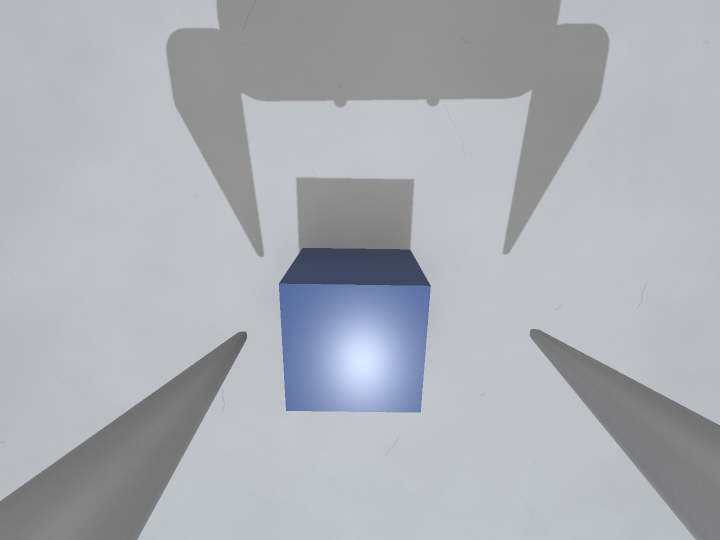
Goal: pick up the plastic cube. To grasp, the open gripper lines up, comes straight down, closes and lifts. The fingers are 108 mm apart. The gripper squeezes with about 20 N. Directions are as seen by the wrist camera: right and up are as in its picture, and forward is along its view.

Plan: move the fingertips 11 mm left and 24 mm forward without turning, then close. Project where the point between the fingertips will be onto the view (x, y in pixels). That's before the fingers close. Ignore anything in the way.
(358, 324)

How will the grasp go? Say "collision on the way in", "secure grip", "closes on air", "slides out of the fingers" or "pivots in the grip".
secure grip

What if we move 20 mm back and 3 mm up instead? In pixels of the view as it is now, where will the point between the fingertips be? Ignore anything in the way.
(392, 335)

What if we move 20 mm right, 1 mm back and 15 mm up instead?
(441, 294)
